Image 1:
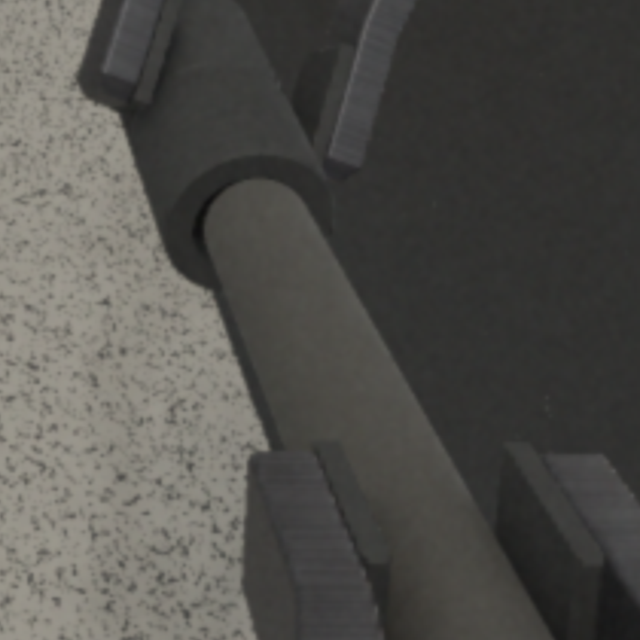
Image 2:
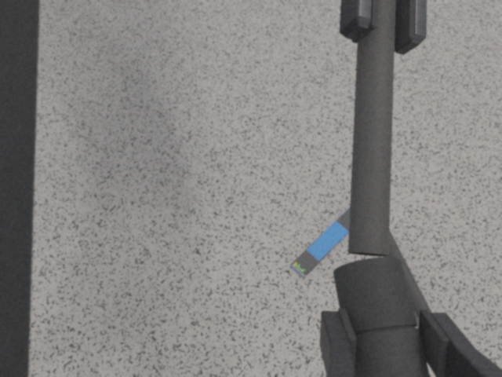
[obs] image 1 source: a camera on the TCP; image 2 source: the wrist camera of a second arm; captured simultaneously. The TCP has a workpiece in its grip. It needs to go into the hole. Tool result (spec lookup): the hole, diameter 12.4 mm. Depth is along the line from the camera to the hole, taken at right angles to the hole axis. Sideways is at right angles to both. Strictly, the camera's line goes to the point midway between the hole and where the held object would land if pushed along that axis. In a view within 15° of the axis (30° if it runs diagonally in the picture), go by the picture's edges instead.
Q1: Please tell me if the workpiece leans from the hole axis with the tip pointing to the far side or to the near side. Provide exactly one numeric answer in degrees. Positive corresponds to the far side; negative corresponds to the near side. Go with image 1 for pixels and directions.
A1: 17
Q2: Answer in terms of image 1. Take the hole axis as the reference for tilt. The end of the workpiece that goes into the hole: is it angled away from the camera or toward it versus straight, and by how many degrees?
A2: Away from the camera, 17°
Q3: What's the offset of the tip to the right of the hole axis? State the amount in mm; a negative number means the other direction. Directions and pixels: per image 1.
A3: 0.6
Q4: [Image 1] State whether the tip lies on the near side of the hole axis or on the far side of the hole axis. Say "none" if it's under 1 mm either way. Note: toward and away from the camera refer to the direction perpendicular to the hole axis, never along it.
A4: near side
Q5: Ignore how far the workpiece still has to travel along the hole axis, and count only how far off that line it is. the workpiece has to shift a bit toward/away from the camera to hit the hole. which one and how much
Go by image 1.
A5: away, 1.6 mm
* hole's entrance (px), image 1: [250, 225]
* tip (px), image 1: [257, 228]
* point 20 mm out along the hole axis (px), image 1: [302, 350]
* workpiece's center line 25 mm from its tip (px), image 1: [304, 327]
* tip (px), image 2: [368, 254]
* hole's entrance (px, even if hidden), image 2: [366, 266]
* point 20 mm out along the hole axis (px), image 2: [352, 199]
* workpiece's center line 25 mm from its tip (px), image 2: [371, 166]
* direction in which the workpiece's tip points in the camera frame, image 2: [-0.09, 0.98, -0.19]
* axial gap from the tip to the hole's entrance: 2.9 mm
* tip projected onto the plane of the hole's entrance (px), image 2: [370, 264]
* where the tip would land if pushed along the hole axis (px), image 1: [250, 212]
